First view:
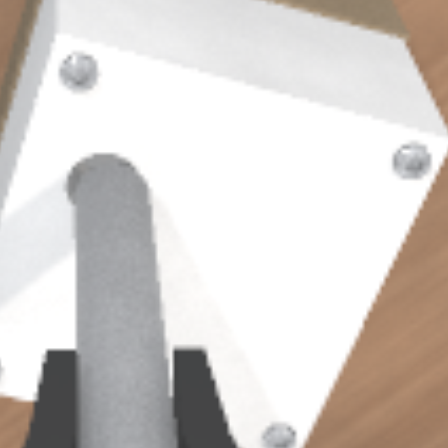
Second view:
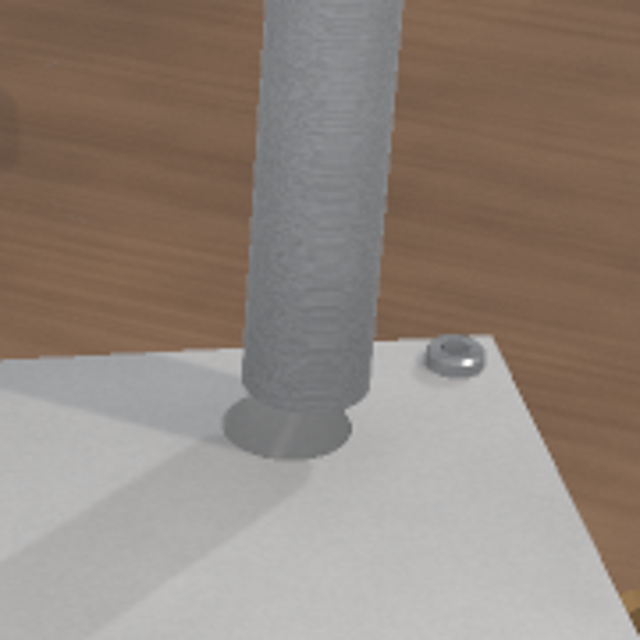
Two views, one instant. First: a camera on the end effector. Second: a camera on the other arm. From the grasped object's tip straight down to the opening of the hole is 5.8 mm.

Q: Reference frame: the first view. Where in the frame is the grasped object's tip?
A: (112, 197)
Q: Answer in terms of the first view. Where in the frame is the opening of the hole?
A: (103, 186)
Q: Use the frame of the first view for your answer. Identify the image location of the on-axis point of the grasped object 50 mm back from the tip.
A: (122, 370)
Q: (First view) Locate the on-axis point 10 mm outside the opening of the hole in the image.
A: (104, 215)
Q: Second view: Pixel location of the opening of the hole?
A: (286, 425)
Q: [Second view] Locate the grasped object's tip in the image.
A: (305, 380)
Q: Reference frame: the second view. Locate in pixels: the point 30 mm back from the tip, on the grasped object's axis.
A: (326, 111)
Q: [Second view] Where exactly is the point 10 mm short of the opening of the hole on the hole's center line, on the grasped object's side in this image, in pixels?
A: (290, 340)
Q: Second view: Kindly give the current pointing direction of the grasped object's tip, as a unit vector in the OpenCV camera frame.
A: [-0.07, 0.93, 0.36]
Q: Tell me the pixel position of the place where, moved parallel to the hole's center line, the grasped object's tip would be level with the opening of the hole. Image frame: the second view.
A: (303, 429)
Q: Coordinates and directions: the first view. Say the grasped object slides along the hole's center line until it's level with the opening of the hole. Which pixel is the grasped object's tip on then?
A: (111, 180)
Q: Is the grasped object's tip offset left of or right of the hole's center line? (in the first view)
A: Right
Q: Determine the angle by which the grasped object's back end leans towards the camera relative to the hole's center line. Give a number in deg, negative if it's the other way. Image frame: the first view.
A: 1
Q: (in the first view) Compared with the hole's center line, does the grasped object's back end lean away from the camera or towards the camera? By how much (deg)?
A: Towards, 1°
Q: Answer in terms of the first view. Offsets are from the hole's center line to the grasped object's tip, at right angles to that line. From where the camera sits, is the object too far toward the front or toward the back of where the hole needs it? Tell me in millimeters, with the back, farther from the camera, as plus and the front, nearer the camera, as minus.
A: -1.2 mm
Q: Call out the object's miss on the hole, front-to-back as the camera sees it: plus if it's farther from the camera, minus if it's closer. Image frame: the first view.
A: -1.2 mm
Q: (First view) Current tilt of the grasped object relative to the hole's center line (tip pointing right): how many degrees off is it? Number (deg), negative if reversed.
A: 0
